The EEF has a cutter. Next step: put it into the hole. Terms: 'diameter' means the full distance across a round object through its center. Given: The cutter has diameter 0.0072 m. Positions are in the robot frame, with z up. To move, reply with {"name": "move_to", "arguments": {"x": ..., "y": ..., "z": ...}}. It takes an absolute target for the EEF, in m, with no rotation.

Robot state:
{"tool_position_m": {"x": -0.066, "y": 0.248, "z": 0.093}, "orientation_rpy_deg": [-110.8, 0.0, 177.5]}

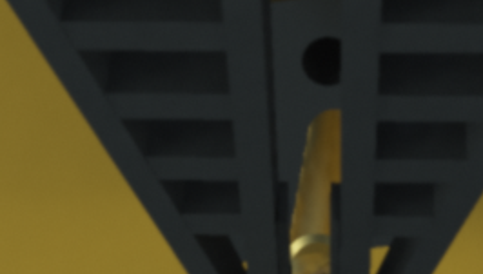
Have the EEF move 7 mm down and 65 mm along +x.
{"name": "move_to", "arguments": {"x": -0.001, "y": 0.248, "z": 0.086}}

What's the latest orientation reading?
[-110.8, 0.0, 177.5]
